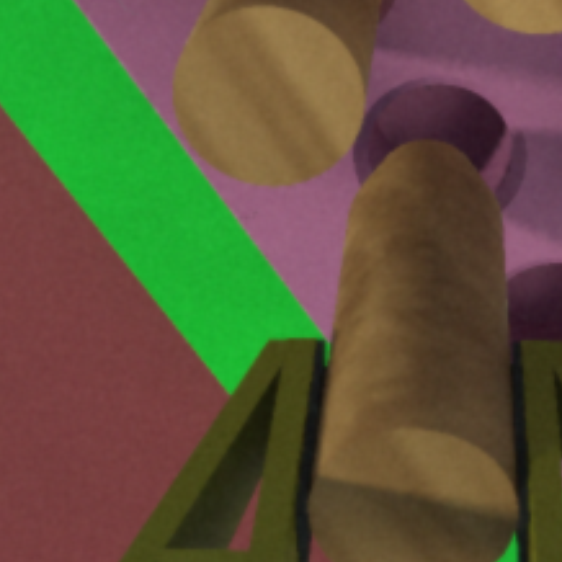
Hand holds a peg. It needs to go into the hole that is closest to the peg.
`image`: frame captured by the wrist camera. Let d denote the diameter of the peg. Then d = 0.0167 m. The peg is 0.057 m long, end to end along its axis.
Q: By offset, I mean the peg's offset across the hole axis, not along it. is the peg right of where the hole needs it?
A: no

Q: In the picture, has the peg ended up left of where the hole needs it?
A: Yes

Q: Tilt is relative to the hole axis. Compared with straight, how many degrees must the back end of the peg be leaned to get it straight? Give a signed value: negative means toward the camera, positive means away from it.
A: -2°

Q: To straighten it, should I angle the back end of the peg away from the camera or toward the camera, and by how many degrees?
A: Toward the camera, 2 degrees
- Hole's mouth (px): [440, 157]
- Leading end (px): [427, 184]
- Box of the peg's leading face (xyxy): [377, 139, 476, 228]
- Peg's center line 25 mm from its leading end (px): [422, 301]
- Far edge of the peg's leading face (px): [425, 228]
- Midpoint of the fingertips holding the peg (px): [418, 367]
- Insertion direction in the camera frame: [0.03, -0.44, 0.90]
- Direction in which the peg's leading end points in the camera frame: [0.03, -0.48, 0.88]
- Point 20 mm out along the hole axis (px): [437, 233]
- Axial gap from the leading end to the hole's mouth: 7.7 mm
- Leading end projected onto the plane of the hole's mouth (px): [428, 157]
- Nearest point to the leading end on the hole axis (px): [439, 185]
